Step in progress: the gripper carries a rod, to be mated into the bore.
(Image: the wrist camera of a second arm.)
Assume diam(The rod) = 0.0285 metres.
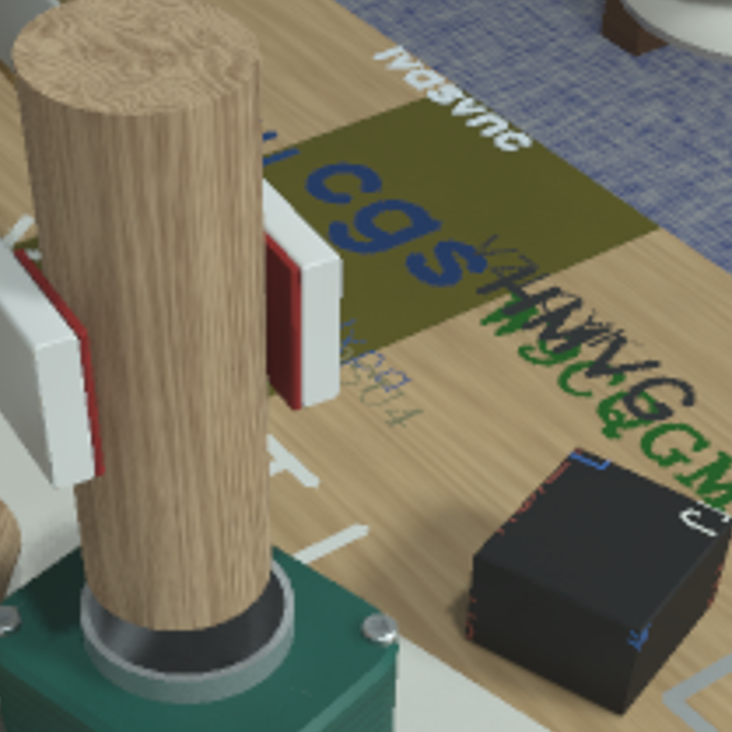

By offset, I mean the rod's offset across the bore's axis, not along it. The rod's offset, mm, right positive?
-0.9 mm
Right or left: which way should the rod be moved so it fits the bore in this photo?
right
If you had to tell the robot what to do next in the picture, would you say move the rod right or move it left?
I'd say move it right.
